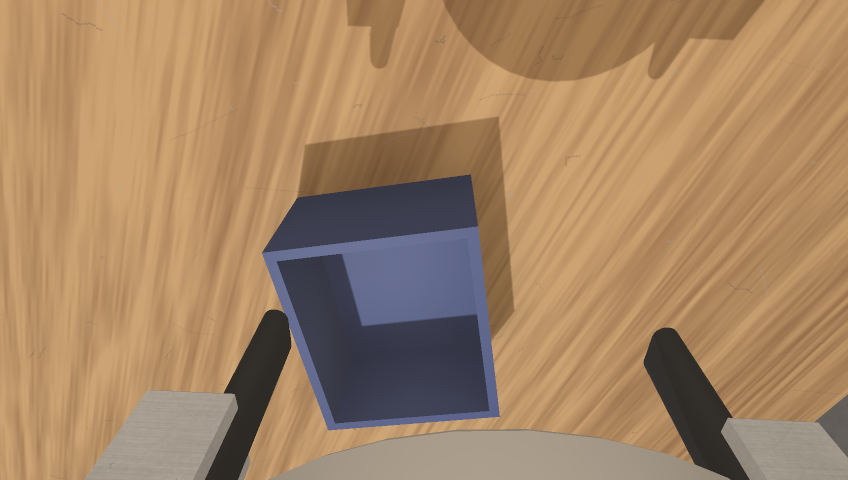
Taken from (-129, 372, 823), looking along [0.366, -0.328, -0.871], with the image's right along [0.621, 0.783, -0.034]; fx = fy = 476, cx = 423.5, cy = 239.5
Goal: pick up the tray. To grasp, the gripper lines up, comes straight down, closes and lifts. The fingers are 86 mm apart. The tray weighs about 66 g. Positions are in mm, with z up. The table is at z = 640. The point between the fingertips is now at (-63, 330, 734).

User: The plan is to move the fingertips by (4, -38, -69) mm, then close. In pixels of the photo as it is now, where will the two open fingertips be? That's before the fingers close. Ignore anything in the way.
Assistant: (280, 266) and (495, 275)

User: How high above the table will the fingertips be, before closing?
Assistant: 25 mm

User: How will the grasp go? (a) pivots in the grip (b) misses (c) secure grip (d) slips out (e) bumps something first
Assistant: c

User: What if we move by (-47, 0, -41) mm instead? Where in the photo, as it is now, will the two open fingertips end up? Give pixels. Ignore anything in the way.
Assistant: (211, 130) and (516, 143)

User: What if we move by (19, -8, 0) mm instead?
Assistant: (323, 388) and (651, 403)

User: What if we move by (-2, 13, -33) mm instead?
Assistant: (347, 229) and (642, 242)

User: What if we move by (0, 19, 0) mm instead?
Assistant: (349, 289) and (724, 306)

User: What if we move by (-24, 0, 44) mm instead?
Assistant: (86, 421) and (683, 451)

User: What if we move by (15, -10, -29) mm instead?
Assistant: (331, 313) and (604, 326)

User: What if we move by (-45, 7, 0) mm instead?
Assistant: (154, 173) and (577, 190)

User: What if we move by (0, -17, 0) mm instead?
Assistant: (245, 359) and (583, 375)
